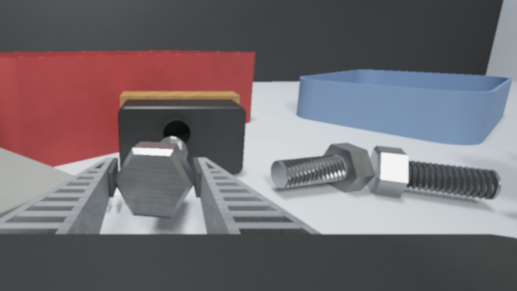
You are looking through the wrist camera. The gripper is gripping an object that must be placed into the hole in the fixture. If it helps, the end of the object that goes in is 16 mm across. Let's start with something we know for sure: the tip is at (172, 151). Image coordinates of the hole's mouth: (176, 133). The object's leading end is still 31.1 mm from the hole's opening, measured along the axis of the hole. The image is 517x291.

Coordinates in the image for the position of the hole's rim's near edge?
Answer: (175, 120)
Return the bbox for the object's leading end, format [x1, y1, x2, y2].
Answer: [158, 137, 186, 165]
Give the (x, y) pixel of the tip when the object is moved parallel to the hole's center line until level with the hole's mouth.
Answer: (171, 135)
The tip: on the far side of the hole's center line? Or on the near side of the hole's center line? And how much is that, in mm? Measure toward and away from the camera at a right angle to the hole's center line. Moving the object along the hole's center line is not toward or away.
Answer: 0 mm
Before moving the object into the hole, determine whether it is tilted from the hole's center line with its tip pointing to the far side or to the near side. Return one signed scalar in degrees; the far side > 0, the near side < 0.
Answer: 7
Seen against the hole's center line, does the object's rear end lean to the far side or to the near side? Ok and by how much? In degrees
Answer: Near side, 7°
